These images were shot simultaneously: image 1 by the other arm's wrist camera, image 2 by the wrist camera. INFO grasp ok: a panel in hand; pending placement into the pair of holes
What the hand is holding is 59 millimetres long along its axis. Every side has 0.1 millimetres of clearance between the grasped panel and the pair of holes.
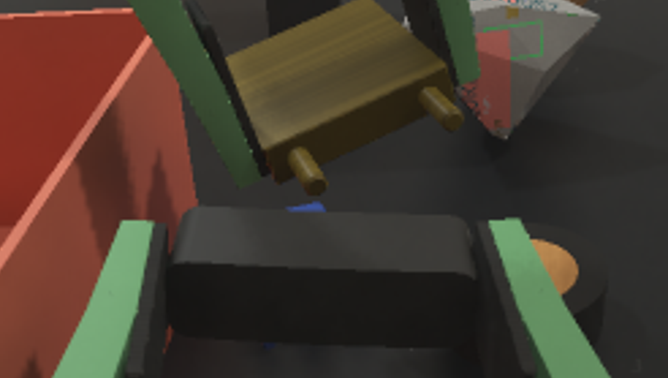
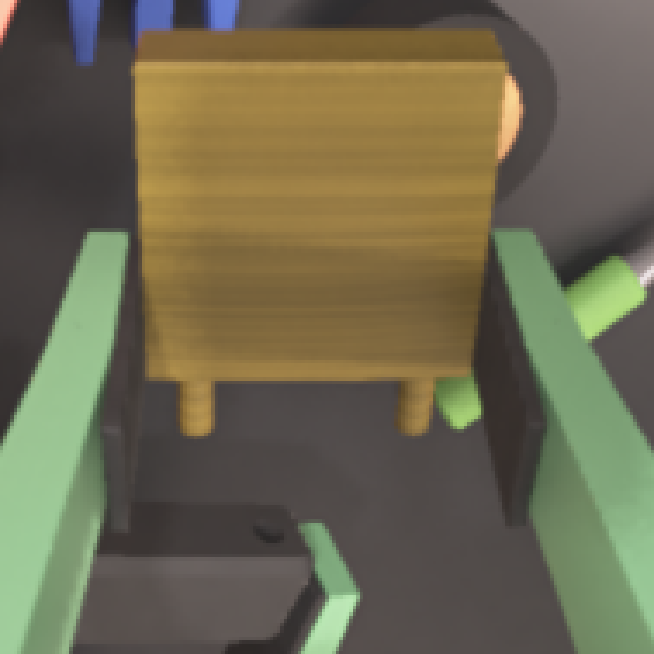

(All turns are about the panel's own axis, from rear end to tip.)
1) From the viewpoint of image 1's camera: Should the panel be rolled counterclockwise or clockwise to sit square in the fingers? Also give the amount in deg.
0.0 deg
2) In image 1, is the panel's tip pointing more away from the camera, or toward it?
toward
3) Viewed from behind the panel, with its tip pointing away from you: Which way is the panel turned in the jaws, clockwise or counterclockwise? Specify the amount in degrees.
0.0 deg
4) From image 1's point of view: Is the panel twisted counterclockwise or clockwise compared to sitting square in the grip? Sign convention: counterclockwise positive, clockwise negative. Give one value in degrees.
0.0
